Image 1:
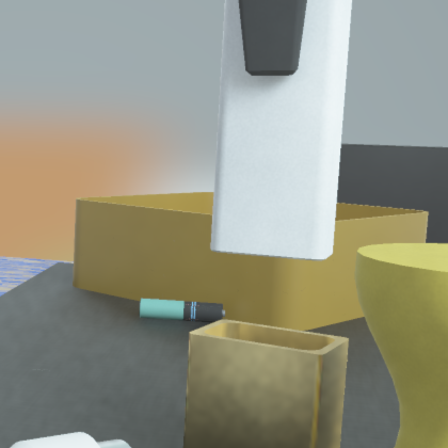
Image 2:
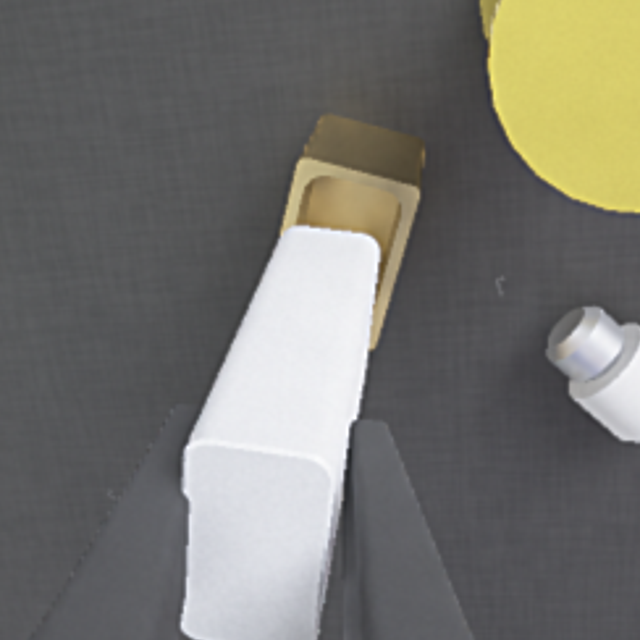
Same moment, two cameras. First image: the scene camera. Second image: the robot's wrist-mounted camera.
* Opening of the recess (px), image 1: (268, 335)
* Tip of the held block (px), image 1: (271, 252)
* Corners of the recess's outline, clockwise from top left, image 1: (198, 333), (227, 321), (339, 338), (316, 352)
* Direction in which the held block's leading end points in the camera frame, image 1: [-0.03, 0.99, 0.14]
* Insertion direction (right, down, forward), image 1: [-0.03, 0.99, 0.14]
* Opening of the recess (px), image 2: (337, 257)
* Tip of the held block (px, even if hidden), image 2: (323, 306)
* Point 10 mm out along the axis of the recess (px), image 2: (333, 274)
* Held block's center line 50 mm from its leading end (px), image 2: (287, 430)
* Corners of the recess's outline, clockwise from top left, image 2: (308, 170), (407, 196), (365, 339), (273, 314)
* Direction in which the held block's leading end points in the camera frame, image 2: [0.15, -0.42, 0.90]
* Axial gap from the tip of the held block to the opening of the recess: 25.6 mm
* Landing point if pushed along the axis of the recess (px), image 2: (336, 261)
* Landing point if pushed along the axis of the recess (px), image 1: (265, 335)

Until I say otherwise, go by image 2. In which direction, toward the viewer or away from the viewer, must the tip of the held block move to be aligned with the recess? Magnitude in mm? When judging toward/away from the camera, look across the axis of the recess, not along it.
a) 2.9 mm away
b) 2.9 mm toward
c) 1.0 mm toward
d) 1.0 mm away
c

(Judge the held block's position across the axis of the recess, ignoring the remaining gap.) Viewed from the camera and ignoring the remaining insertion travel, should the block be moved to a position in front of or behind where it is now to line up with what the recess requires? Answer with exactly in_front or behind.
in_front

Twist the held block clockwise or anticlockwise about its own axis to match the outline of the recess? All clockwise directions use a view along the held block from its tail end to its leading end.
Clockwise

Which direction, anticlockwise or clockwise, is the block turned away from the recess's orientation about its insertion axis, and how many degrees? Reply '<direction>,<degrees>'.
anticlockwise,8

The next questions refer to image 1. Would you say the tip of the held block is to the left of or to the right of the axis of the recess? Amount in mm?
Left, 0.9 mm

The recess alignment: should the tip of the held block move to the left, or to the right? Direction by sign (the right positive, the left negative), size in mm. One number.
+0.9
